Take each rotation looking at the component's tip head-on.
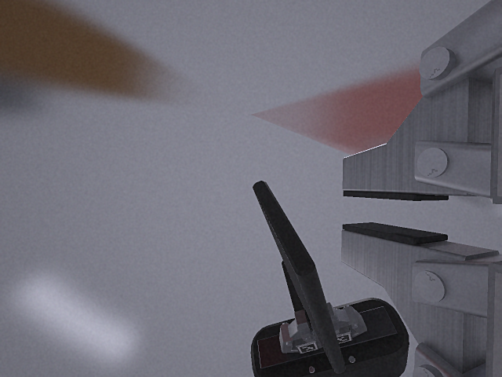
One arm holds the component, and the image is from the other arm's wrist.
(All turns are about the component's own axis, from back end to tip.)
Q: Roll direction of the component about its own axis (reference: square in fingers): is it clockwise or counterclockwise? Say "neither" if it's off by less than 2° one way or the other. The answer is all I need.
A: Counterclockwise
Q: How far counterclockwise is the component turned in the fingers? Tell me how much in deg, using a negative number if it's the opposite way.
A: 10
